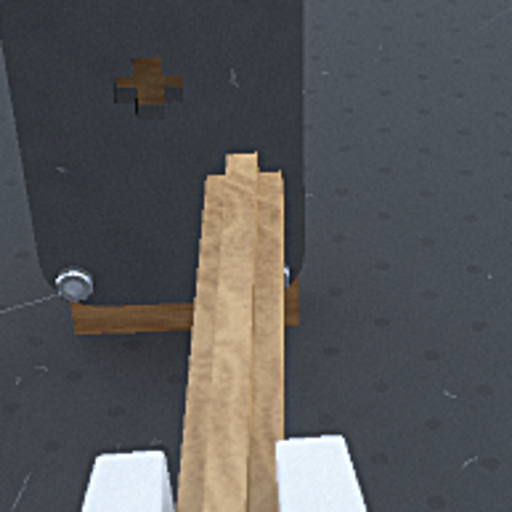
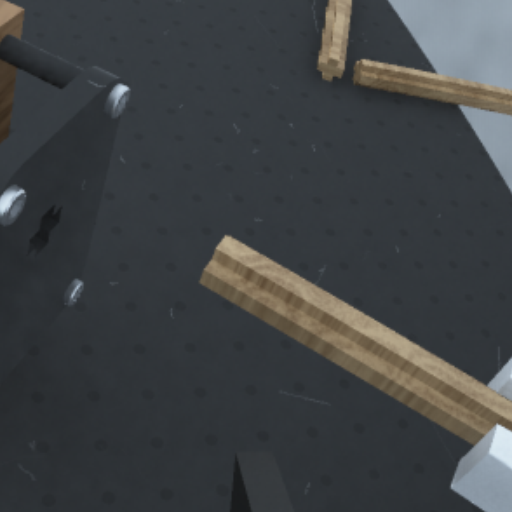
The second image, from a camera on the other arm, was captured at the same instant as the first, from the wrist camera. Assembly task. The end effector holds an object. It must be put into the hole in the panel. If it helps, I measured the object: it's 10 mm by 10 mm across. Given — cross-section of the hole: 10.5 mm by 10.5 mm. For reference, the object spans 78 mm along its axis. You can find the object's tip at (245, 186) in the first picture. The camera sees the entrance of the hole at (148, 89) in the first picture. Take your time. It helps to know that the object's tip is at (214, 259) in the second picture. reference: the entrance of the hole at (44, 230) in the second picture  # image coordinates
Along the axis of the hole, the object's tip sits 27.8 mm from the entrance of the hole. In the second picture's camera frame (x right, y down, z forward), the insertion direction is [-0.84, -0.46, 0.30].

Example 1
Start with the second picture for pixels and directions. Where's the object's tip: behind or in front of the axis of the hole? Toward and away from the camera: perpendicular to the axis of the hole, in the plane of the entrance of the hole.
behind
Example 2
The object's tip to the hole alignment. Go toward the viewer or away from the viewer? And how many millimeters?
toward, 10 mm
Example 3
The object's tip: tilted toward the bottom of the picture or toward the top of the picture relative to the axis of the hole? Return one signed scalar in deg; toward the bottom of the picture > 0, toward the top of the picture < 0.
-2
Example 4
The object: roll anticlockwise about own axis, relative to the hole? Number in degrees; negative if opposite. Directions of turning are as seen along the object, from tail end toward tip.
3
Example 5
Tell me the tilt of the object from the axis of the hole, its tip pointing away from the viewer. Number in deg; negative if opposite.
2
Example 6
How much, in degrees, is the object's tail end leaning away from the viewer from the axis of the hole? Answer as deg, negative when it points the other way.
-2
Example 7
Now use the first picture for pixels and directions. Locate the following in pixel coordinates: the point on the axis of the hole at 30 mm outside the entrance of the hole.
(139, 196)
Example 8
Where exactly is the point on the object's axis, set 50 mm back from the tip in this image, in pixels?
(234, 446)
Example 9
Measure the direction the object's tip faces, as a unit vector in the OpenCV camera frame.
[-0.01, -0.63, 0.78]
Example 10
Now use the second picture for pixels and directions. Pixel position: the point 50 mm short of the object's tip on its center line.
(451, 397)
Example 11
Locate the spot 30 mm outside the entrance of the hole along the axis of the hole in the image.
(192, 313)
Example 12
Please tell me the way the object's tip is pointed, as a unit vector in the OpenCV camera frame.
[-0.81, -0.48, 0.33]
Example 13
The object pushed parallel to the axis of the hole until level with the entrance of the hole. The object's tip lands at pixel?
(84, 189)
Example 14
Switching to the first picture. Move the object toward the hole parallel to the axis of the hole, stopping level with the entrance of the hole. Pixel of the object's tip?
(241, 88)
